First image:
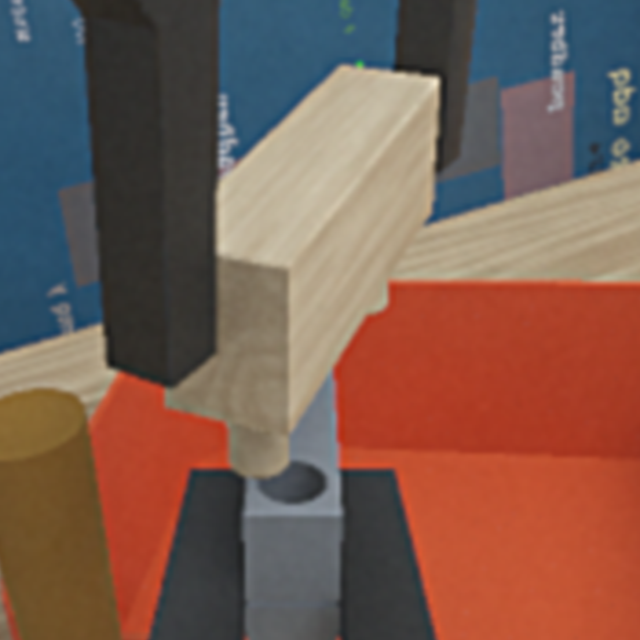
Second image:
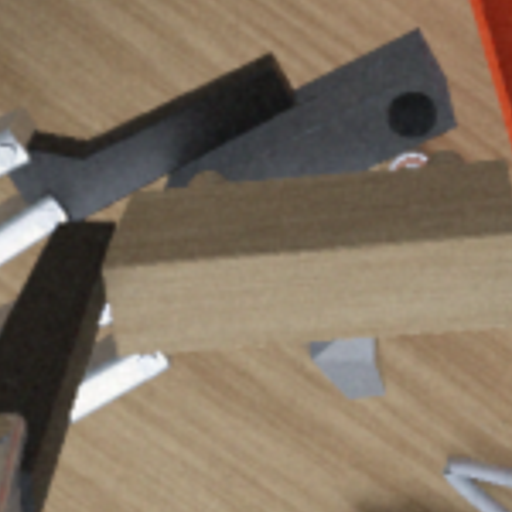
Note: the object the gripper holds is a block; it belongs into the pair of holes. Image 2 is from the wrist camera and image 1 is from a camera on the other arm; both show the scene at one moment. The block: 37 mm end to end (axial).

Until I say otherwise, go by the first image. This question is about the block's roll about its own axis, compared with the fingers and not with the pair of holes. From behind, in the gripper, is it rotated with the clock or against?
against
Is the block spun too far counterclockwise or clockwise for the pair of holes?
Clockwise
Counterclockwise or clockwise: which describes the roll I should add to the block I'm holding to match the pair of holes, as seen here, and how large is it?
Counterclockwise, 21°.
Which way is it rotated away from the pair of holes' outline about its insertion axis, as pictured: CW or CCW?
CW
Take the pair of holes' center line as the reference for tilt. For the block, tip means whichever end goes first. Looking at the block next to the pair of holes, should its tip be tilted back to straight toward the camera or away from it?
Its tip should be tilted back toward the camera.
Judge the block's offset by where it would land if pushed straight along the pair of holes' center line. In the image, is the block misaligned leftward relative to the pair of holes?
No
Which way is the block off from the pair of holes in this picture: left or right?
right
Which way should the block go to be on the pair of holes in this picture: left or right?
left
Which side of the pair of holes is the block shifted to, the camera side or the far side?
The far side, 2.5 mm.
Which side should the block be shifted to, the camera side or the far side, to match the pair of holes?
The camera side, 2.5 mm.
